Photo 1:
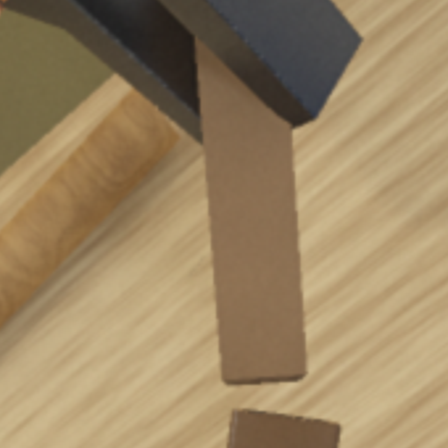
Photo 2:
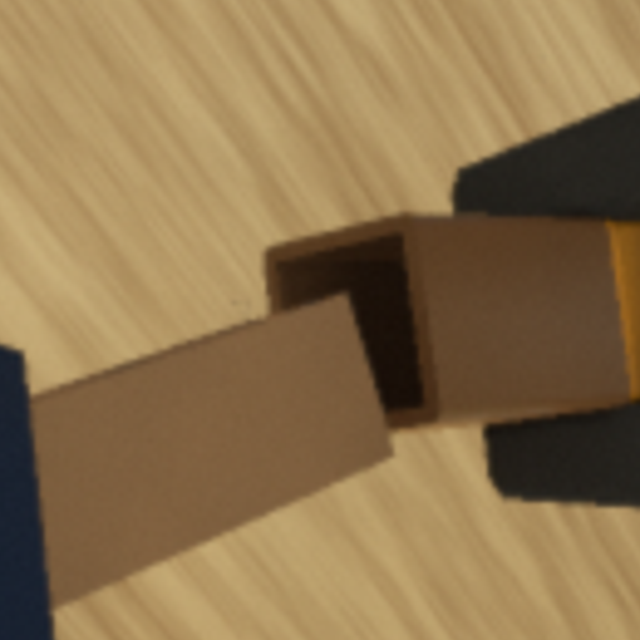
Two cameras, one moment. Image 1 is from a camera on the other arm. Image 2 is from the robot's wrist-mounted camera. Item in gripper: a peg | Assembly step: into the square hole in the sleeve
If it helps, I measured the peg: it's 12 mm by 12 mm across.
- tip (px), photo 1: (264, 382)
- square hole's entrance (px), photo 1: (286, 415)
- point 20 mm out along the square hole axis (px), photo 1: (306, 276)
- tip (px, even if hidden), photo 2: (315, 387)
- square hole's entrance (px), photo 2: (348, 331)
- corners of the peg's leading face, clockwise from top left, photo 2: (241, 329), (347, 299), (393, 448), (285, 469)
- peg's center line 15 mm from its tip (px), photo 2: (171, 444)
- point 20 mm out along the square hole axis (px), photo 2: (153, 339)
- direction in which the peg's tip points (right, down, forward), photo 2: [0.77, -0.25, 0.59]
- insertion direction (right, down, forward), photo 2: [0.79, -0.05, 0.61]
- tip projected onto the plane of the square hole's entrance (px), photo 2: (354, 384)
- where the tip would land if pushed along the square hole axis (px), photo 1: (260, 412)
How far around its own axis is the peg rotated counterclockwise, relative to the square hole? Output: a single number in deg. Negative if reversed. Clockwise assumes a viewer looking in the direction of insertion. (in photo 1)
2.6
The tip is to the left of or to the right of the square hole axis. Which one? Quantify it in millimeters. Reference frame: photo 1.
3.9 mm left
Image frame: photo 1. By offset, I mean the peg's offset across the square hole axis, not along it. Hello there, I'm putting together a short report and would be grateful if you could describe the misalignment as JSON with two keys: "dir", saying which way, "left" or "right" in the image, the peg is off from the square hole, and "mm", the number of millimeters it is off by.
{"dir": "left", "mm": 3.9}
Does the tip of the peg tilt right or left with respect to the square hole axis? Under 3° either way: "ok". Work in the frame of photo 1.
right
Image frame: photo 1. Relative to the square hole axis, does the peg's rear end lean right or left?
left
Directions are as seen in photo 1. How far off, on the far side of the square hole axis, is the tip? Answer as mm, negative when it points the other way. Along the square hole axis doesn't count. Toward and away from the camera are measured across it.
0.1
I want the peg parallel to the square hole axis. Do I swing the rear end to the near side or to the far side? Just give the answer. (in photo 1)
near side
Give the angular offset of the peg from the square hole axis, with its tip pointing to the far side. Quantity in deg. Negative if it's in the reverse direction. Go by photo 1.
-1.8
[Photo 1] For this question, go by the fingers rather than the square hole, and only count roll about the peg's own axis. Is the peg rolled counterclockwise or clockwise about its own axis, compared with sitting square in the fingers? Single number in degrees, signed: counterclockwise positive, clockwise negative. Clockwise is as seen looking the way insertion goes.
-27.4
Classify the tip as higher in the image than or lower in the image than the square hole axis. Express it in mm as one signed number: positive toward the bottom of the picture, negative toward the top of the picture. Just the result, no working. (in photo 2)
3.9
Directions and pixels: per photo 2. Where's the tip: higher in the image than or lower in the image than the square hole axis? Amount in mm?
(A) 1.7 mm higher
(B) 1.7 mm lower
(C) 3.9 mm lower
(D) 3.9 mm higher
C
